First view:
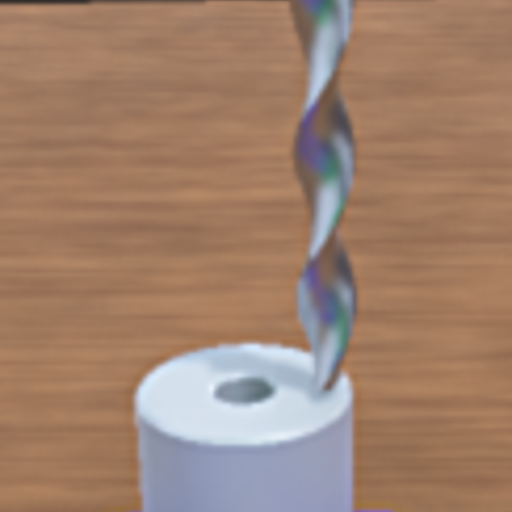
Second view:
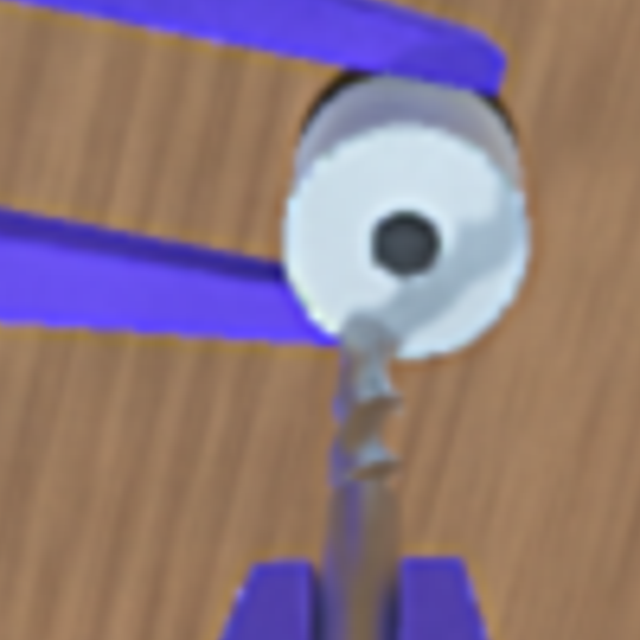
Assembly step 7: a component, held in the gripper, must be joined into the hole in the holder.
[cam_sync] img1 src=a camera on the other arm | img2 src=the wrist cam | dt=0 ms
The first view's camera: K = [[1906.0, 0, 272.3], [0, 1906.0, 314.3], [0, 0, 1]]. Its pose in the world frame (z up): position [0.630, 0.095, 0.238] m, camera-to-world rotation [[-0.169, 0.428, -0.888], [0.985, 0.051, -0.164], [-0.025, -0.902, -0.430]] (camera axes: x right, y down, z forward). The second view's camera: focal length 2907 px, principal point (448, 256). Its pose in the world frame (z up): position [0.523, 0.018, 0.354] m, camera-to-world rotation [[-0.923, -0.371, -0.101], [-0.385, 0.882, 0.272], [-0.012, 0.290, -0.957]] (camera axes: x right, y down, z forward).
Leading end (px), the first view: (327, 378)
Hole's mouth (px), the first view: (243, 388)
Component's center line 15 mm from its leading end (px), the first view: (324, 188)
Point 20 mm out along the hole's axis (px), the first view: (234, 133)
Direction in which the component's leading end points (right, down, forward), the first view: [0.03, 0.91, 0.41]
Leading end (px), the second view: (373, 335)
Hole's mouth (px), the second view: (405, 245)
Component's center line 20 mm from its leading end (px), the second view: (367, 443)
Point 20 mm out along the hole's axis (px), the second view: (403, 343)
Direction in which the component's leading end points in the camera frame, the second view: [-0.01, -0.29, 0.96]
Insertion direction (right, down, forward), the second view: [-0.01, -0.29, 0.96]
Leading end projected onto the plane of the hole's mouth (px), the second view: (373, 330)
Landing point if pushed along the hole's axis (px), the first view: (327, 391)
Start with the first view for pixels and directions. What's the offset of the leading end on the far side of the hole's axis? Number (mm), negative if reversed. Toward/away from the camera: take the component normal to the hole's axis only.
-1
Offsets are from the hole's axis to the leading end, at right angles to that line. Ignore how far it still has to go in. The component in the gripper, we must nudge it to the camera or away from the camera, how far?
Away from the camera, 1 mm.
